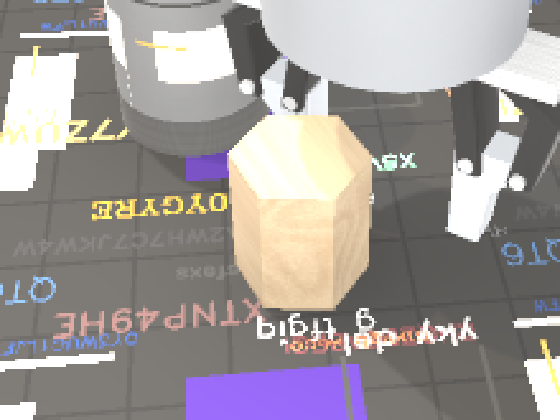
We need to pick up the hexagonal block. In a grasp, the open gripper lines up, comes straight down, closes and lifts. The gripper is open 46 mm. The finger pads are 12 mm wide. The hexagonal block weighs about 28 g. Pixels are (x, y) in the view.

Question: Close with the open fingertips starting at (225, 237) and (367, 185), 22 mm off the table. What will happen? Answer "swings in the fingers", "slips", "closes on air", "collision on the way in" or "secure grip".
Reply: secure grip
